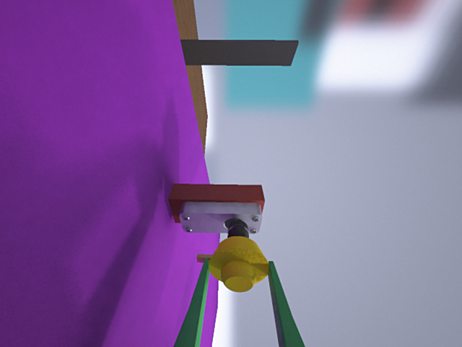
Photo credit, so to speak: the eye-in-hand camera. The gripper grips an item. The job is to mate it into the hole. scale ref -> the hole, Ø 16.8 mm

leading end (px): (238, 227)
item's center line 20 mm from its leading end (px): (238, 248)
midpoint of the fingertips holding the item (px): (238, 264)
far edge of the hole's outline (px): (234, 230)
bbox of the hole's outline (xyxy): [224, 218, 243, 230]
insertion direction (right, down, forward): [0.02, -0.62, 0.78]
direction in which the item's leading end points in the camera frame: [0.06, -0.47, 0.88]
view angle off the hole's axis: 56 deg
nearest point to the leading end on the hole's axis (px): (234, 228)
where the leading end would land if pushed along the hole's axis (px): (237, 222)

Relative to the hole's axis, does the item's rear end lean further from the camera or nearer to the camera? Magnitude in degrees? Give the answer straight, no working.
11 deg nearer

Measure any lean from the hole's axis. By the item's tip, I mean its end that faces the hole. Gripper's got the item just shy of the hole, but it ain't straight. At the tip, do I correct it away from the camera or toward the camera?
Toward

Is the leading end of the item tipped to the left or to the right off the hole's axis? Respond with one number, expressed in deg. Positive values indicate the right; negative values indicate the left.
2

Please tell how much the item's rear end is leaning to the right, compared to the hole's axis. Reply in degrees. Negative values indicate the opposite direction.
-2
